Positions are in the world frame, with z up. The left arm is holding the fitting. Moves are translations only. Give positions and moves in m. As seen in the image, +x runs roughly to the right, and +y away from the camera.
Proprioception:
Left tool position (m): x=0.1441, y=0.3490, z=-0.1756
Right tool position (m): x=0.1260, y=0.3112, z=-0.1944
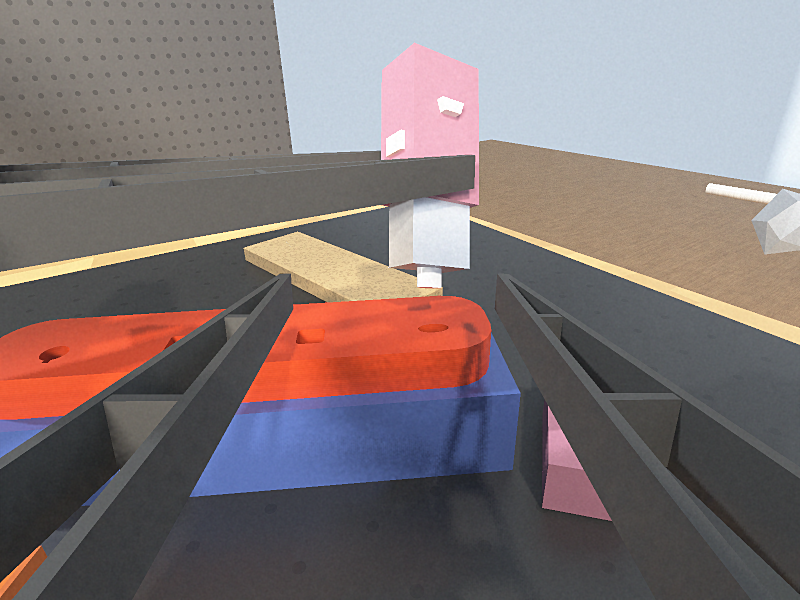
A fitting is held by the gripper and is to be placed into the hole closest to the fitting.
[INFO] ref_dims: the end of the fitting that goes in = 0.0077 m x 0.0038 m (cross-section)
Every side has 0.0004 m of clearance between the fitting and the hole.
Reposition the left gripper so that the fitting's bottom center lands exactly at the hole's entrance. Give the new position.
x=0.1451, y=0.3479, z=-0.1876
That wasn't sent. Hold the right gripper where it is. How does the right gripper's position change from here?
x=0.0000, y=0.0000, z=0.0000
